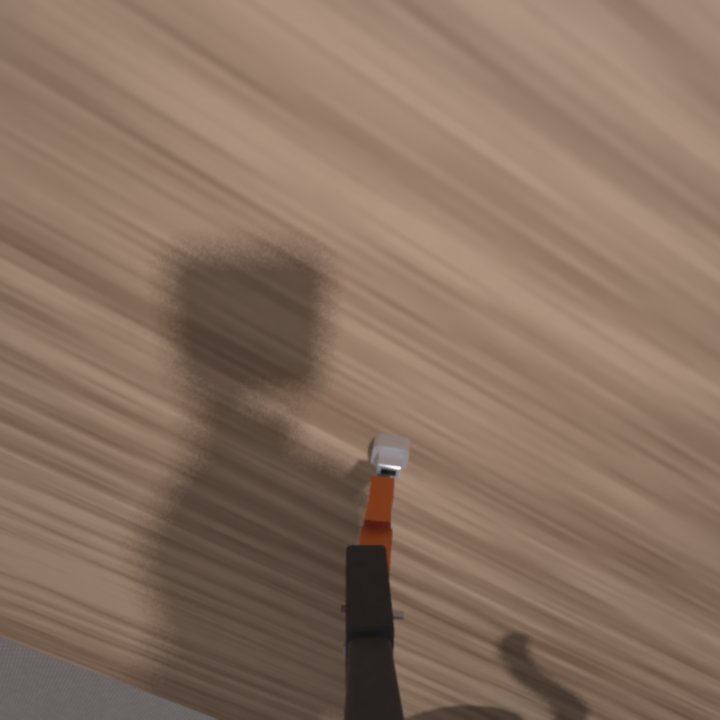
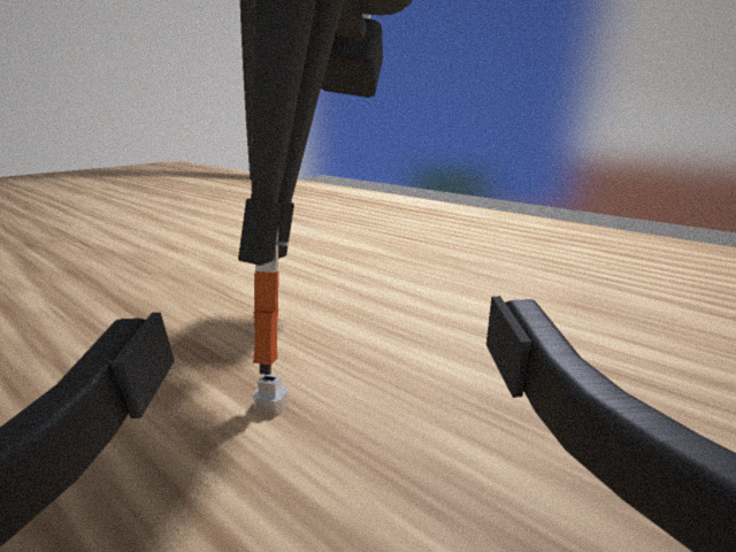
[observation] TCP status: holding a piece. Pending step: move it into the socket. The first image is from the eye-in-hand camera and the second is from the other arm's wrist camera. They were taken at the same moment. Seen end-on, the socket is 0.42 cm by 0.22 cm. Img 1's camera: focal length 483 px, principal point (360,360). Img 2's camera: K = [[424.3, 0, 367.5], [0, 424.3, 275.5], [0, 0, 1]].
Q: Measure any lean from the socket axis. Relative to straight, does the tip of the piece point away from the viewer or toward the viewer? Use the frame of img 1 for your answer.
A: away

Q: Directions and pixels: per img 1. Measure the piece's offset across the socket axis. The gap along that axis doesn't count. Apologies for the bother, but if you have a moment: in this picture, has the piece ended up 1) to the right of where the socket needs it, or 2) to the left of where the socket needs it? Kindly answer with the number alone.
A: 2

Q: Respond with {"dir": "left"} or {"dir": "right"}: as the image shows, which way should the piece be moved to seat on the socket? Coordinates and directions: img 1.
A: {"dir": "right"}
